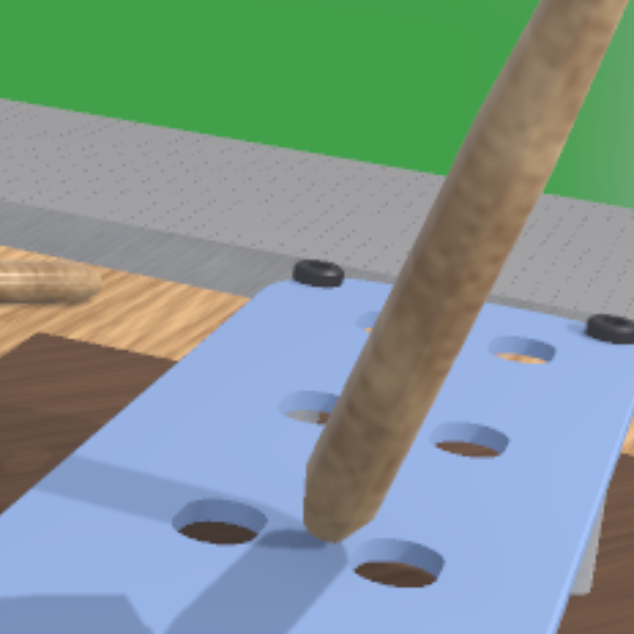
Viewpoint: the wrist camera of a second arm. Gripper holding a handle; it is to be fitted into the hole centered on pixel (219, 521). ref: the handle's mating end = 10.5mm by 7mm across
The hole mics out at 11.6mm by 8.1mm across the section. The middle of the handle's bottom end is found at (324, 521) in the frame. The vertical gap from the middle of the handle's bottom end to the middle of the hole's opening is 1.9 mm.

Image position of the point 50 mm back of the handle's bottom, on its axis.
(556, 57)
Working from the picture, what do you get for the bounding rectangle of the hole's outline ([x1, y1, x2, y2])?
[171, 499, 266, 544]
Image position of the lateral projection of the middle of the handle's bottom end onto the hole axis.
(222, 502)
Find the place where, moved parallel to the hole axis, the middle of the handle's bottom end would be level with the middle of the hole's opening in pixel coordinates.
(321, 540)
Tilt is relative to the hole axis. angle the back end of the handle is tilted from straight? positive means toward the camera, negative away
+12°
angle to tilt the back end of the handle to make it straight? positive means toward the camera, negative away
-12°
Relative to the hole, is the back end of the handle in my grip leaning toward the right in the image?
Yes
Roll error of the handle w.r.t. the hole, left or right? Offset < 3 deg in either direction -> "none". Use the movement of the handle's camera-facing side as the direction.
Right
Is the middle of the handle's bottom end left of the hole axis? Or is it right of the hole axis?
Right
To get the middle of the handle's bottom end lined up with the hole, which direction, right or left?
Left
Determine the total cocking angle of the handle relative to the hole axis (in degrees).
20 deg
